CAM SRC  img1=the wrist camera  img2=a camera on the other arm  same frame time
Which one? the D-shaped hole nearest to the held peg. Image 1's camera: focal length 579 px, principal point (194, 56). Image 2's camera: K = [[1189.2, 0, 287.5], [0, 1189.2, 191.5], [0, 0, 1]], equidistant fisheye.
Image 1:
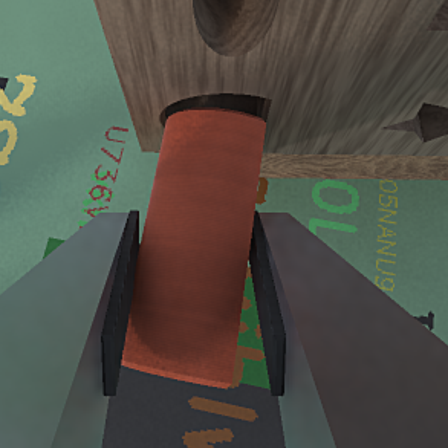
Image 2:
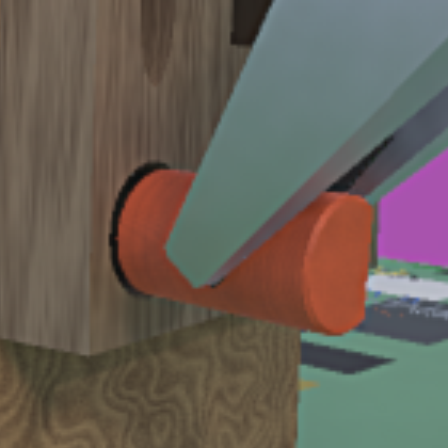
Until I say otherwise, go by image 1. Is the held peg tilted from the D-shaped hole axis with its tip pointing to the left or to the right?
Right

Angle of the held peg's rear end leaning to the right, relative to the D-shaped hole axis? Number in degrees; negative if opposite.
-9

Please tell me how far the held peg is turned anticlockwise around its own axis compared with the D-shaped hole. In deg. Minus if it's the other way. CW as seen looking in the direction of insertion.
-1

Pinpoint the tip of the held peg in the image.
(226, 129)

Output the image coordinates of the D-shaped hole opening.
(226, 120)

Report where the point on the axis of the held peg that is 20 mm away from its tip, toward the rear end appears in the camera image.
(209, 235)

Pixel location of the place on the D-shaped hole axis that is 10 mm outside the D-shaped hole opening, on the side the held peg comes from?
(226, 170)

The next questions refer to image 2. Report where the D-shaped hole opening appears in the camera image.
(150, 230)

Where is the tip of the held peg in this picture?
(159, 231)

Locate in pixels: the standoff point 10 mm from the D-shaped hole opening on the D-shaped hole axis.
(196, 235)

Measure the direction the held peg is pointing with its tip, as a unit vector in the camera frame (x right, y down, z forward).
[-0.80, -0.12, 0.59]

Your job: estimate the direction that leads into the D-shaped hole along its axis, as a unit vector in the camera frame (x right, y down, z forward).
[-0.88, -0.08, 0.46]

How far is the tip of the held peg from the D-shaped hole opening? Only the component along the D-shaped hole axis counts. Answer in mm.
1.9 mm

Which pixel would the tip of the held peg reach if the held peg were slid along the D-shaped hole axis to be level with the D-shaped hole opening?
(151, 230)

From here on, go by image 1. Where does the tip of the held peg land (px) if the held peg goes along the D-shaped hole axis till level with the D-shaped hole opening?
(226, 120)
